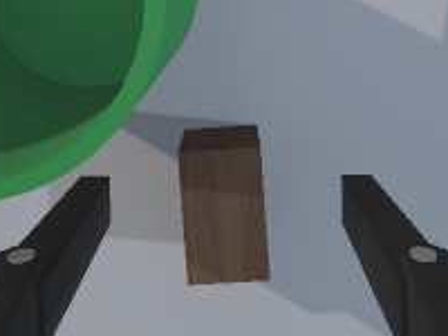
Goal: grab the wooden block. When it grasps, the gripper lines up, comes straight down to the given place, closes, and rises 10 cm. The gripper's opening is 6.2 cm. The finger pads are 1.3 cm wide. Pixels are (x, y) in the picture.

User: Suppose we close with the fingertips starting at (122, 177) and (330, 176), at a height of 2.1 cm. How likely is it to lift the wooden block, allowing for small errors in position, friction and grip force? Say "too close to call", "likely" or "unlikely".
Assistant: likely
